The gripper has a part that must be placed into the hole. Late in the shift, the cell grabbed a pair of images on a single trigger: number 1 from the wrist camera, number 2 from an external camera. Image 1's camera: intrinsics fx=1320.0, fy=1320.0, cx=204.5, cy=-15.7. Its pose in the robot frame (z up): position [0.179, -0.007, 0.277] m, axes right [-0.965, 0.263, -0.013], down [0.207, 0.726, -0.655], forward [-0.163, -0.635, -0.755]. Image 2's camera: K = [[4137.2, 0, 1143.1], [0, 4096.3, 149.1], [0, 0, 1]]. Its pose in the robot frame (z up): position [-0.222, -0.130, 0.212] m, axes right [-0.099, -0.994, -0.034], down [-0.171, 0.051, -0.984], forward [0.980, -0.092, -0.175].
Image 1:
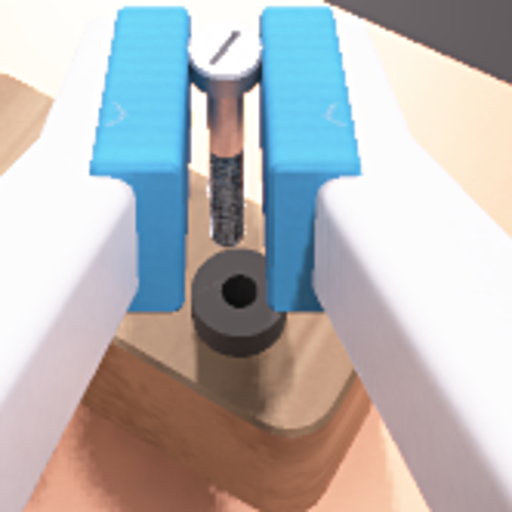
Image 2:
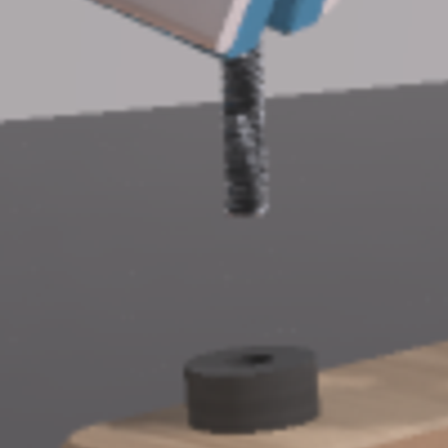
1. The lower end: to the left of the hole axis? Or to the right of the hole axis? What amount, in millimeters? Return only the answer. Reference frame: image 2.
Right, 0.6 mm
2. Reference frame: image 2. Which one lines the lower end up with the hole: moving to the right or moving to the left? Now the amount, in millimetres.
Left, 0.6 mm
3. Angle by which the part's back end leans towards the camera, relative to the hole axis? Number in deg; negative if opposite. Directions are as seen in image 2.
0.7
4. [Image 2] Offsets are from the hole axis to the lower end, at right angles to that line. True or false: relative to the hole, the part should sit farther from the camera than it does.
False
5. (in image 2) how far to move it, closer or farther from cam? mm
closer, 1.4 mm
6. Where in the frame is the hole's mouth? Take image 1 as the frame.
(239, 291)
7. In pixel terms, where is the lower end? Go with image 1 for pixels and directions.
(227, 234)
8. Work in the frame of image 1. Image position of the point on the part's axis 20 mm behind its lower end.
(225, 128)
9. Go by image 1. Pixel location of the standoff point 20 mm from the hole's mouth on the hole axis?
(240, 205)
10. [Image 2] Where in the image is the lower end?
(246, 213)
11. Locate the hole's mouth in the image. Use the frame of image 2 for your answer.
(250, 360)
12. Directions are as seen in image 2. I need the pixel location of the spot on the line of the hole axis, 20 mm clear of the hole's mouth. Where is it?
(234, 148)
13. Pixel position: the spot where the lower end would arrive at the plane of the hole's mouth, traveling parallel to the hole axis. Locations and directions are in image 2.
(256, 356)
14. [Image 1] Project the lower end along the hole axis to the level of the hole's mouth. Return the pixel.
(227, 290)
